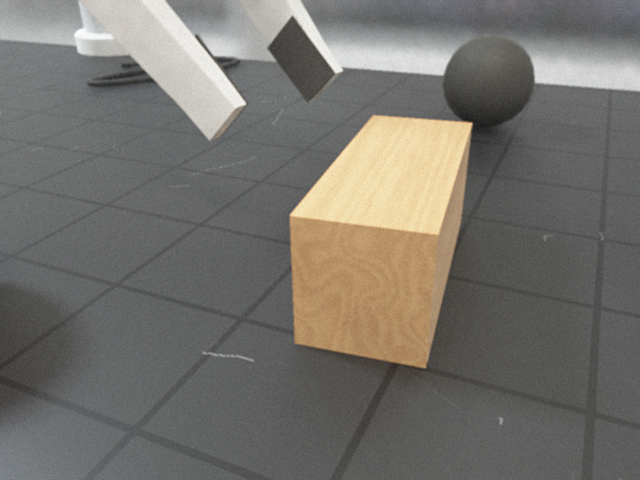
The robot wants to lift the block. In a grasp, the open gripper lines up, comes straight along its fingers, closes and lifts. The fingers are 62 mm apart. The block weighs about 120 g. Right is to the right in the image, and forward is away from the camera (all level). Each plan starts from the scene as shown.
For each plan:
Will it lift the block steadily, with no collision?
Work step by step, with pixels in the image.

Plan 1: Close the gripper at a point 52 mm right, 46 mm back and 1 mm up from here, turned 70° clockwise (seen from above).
Open fingertips: [333, 127] and [501, 137]
Their height above the table: 49 mm
Way in: clear.
The fingers overlap it by 6 mm from their tips.
Width at the pads: 41 mm
Once gripped, the pads press on it about 5° from head-on.
Weight: about 120 g
Center of mass: [394, 219]
The pads can hold that.
Answer: Yes

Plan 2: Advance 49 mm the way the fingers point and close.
Open fingertips: [306, 217] and [381, 170]
Their height above the table: 14 mm
Way in: clear.
The fingers overlap it by 5 mm from their tips.
They only catch its edge, so the first finger pushes it aside.
Answer: No

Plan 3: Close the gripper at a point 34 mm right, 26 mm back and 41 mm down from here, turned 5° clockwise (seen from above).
Open fingertips: [316, 235] and [398, 187]
Their height above the table: 8 mm
Way in: a finger hits the table at [386, 197].
Answer: No

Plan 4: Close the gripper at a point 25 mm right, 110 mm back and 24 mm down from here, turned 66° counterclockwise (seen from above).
Open fingertips: [295, 240] and [415, 335]
Their height above the table: 24 mm
Way in: clear.
The fingers overlap it by 24 mm from their tips.
They meet a corner or a slope.
That's too steep for friction to hold.
Answer: No

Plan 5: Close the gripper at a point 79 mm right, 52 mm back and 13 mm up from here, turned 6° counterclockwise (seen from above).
Open fingertips: [470, 124] and [513, 82]
Their height above the table: 62 mm
Way in: clear.
Between the pads: nothing. They close 12 mm to the side of it.
Answer: No

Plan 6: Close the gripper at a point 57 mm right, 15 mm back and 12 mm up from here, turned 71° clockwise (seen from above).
Open fingertips: [344, 77] and [496, 84]
Their height above the table: 61 mm
Way in: clear.
Between the pads: nothing. They close 11 mm short of it.
Answer: No

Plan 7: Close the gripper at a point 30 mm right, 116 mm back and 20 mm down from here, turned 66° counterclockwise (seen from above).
Open fingertips: [309, 234] and [438, 333]
Their height above the table: 29 mm
Way in: a finger hits the block at [314, 194].
Answer: No
